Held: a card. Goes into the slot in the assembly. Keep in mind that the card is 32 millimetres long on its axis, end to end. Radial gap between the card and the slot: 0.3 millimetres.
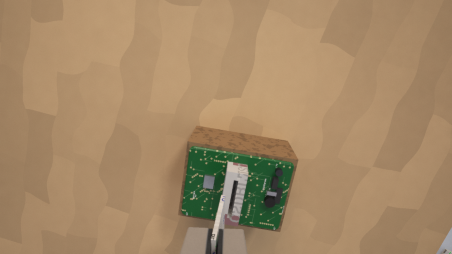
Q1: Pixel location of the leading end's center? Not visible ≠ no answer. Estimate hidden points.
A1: [222, 213]

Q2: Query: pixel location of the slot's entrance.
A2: [232, 199]

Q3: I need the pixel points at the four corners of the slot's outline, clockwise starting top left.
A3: [233, 180], [238, 180], [231, 218], [226, 217]

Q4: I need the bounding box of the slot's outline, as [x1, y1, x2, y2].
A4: [226, 180, 238, 218]

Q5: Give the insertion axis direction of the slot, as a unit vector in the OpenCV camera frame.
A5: [0.04, -0.27, 0.96]

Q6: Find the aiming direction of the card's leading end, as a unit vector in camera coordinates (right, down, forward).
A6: [0.12, -0.36, 0.93]

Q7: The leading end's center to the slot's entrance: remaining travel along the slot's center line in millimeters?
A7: 8.2 mm

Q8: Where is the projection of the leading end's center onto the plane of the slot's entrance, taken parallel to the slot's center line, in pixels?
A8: [223, 205]

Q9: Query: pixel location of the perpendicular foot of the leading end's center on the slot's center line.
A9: [232, 207]

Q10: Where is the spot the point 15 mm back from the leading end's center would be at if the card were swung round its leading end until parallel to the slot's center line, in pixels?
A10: [221, 230]

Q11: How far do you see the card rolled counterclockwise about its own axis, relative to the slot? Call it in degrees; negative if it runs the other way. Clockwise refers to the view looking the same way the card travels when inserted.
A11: 7

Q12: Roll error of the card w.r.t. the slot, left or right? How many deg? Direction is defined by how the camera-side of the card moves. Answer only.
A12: 7° left

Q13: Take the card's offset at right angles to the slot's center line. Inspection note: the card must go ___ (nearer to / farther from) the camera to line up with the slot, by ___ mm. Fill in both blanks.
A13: Nearer to, 3.9 mm

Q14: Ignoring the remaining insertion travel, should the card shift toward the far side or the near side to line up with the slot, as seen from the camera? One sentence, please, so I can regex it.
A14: It should shift toward the near side.

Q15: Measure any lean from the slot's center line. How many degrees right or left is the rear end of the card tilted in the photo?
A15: 4° left.

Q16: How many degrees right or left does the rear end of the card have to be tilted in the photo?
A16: 4° right.

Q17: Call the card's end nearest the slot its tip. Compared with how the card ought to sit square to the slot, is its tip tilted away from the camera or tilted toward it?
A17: Toward it
